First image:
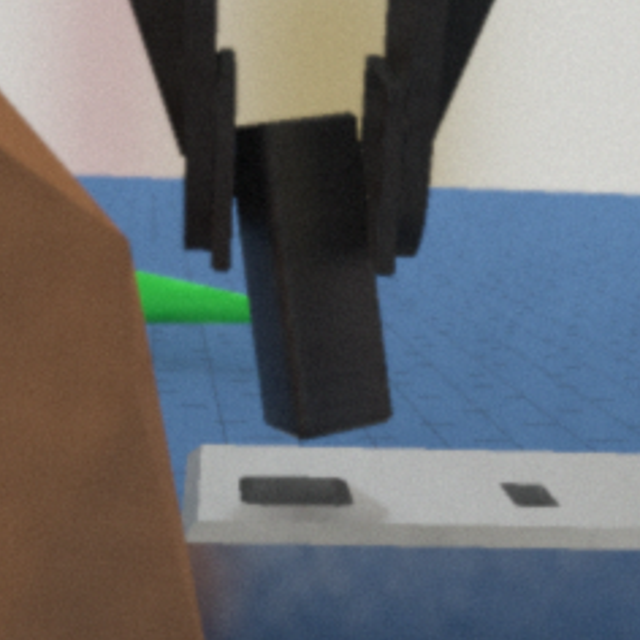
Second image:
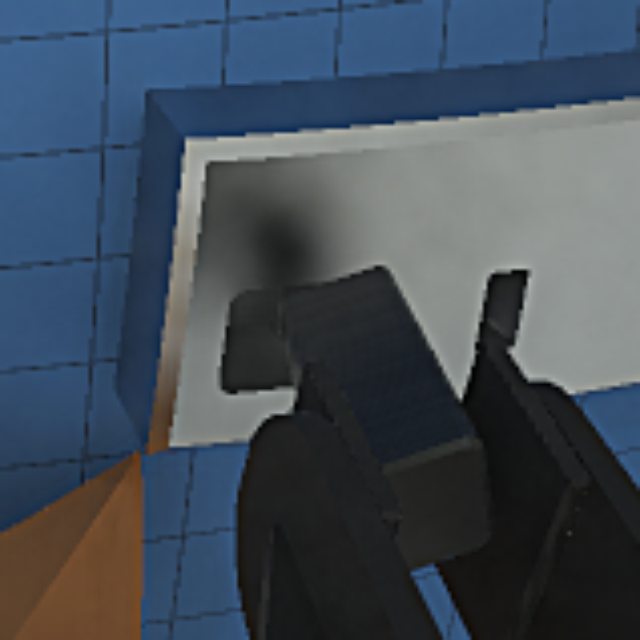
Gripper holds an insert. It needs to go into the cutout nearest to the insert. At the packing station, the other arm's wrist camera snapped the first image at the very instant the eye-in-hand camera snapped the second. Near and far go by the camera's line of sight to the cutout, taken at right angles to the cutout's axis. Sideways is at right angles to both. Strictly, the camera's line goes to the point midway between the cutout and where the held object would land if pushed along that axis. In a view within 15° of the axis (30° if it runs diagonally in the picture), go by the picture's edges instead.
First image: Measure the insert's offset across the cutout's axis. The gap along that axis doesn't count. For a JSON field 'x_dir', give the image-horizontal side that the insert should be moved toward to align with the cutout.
left
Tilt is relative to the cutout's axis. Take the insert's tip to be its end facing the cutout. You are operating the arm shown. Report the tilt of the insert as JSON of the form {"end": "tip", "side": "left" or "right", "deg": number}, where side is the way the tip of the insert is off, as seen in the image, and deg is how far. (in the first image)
{"end": "tip", "side": "right", "deg": 9}
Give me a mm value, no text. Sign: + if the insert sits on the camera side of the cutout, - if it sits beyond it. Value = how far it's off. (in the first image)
-3.7
